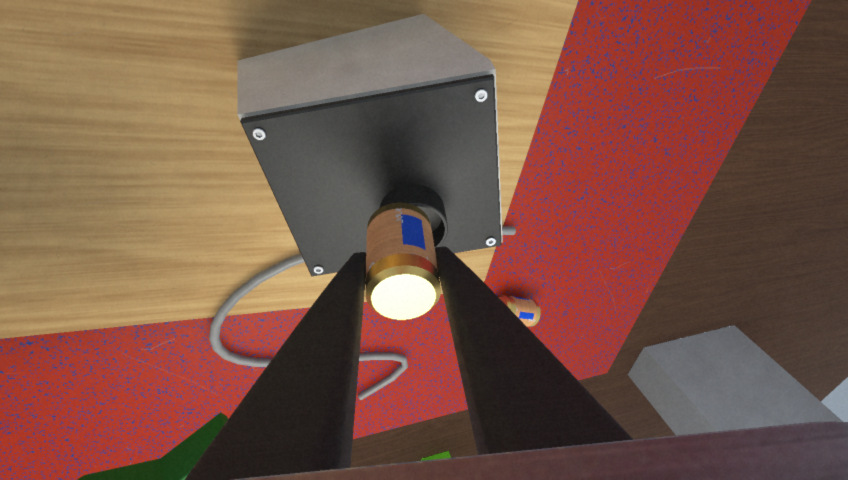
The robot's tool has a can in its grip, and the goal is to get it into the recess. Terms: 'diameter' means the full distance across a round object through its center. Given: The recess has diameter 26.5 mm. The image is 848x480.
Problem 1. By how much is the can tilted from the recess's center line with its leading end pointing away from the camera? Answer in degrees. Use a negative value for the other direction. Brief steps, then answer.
If it were straight, the can would be seen about 39° from end-on
It's seen about 37° from end-on
Its rear end leans 39 - 37 = 2° closer to the camera, so its leading end points farther from the camera
=> +2

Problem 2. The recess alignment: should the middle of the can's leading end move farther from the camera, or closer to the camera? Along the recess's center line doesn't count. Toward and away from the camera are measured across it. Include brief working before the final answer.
Leading end at [398, 226], recess at [413, 231]
Gap along the axis ≈ 7.8 mm
Pushed straight in, it lands at [398, 214]
Its miss has a component of 18.7 px closer to the camera
Scale that way ≈ 1.89 px/mm
Offset = 18.7 / 1.89 = 9.9 mm
=> Farther

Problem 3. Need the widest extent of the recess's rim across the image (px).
62

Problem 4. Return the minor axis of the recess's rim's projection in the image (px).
48

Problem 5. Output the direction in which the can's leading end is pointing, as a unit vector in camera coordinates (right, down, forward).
[-0.09, -0.63, 0.77]
